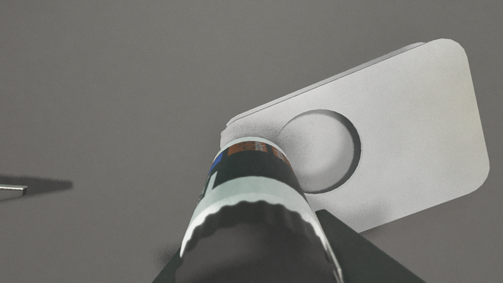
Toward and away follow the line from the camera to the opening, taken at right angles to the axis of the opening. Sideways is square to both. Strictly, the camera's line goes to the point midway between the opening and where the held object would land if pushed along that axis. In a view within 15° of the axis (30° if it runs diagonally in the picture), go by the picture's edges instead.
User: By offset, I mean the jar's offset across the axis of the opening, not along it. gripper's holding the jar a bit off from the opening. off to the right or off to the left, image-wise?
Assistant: to the left
